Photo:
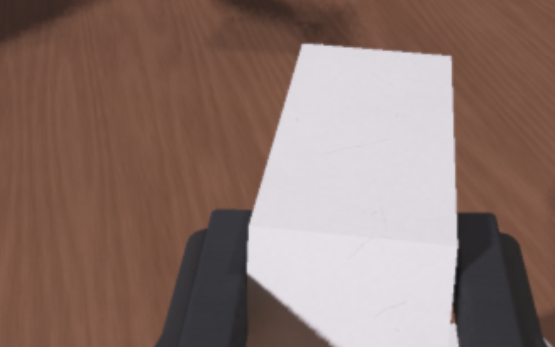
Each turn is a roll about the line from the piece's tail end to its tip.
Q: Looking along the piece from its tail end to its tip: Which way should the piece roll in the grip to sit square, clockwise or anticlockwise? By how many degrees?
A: 3 degrees anticlockwise
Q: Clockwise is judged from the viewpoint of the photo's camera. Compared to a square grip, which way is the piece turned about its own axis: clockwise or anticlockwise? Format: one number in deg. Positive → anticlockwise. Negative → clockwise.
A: -3
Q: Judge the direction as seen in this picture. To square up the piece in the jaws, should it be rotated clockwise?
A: no
